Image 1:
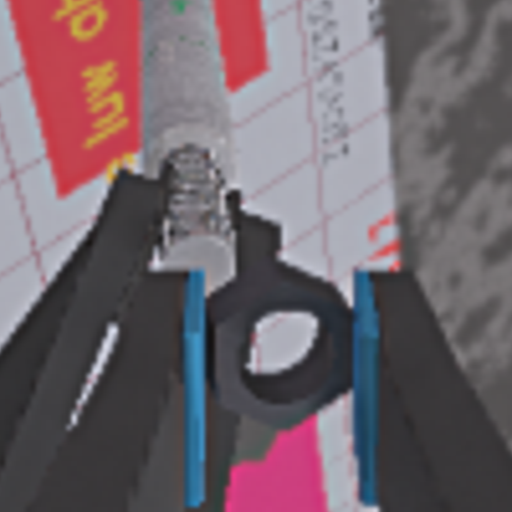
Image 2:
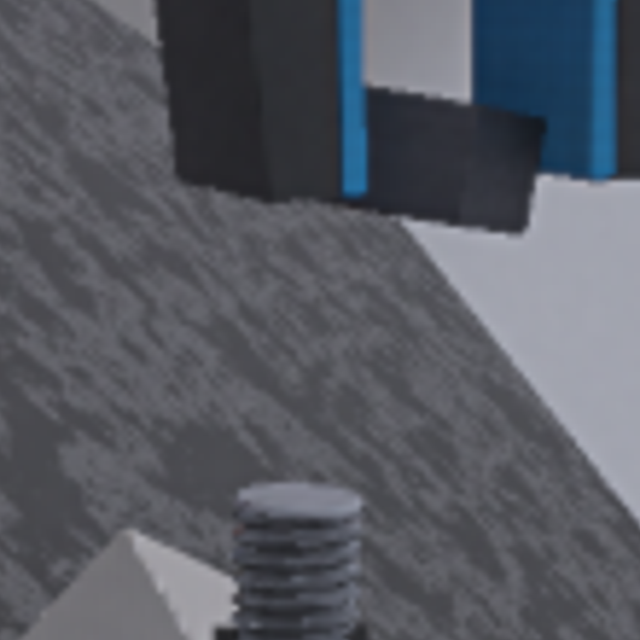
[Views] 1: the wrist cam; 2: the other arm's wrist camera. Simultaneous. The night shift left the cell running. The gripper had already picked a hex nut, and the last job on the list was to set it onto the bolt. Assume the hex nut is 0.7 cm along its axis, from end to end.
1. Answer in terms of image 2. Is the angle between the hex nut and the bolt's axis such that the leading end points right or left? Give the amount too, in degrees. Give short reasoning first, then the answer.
Leading end at [401, 215]
10 mm back along its center line: [432, 41]
If it were straight, that would be at [409, 38]
The difference has a component of 23.0 px right
At about 17.35 px/mm, that's 23.0 / 17.35 = 1.3 mm
Its tail end leans asin(1.3 / 10) = 7° that way, so its leading end points left
So: Left, 7 degrees
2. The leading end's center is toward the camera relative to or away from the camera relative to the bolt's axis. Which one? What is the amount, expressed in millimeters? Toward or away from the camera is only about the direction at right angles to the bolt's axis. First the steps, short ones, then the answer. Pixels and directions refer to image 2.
Image 2: leading end at [401, 215], bolt at [298, 495]
Image 1: leading end at [270, 327], bolt at [198, 269]
Let g be the gap along the axis, d the offset away from image 2's camera, and s the offset to the right in image 2
s ≈ 5.5 mm
In image 2 it looks 16.6 mm out along the axis: 0.98 g + 0.2 d = 16.6
In image 1 it looks 5.9 mm out along the axis: 0.38 g - 0.83 d + 0.42 s = 5.9
Solving: g = 16.3 mm, d = 3.1 mm
So: Away, 3.1 mm
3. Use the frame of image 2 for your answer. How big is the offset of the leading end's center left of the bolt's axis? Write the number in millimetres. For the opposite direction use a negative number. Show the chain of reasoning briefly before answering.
Leading end at [401, 215], bolt at [298, 495]
Gap along the axis ≈ 16.4 mm
Pushed straight on, it lands at [389, 489]
Its miss has a component of 90.7 px right
Scale that way ≈ 16.61 px/mm
Offset = 90.7 / 16.61 = 5.5 mm
So: -5.5
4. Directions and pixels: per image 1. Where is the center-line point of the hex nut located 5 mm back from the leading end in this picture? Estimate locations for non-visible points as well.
[281, 349]
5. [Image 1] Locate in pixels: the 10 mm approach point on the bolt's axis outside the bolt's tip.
[201, 308]
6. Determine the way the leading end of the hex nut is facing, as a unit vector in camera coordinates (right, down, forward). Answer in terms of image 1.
[-0.20, -0.20, 0.96]
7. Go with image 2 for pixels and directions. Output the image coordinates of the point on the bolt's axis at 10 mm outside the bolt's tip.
[304, 327]
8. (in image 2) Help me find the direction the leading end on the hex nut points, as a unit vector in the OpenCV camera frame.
[-0.17, 0.96, 0.23]
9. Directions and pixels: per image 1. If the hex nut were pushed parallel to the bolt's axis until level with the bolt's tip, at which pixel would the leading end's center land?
[258, 261]
